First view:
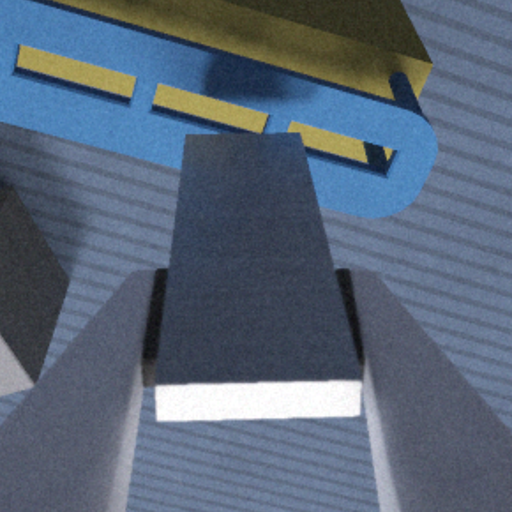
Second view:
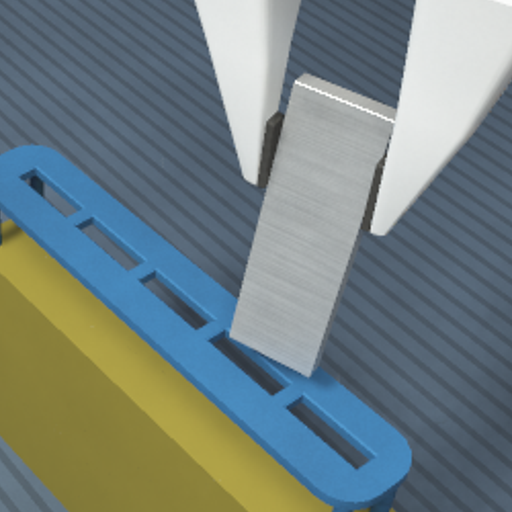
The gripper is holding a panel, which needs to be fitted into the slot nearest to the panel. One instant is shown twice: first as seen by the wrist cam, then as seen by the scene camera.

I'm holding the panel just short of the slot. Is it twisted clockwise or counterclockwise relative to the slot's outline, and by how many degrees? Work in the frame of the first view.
Counterclockwise, 17 degrees.
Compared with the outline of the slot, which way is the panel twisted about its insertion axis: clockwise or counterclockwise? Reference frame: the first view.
It's twisted counterclockwise.
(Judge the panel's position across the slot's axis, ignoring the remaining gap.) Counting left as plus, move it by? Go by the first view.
7.4 mm
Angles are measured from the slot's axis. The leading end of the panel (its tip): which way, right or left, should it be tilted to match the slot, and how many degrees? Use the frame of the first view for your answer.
Right, 2°
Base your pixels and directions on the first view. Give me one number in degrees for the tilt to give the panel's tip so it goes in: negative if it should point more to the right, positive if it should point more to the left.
-2°
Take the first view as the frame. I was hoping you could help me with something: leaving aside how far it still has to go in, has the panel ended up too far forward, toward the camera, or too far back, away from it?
back
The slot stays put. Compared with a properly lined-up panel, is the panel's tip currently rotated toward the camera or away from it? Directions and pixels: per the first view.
The tip is rotated 7° away from the camera.
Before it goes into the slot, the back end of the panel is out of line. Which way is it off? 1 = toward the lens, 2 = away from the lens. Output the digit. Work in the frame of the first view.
1
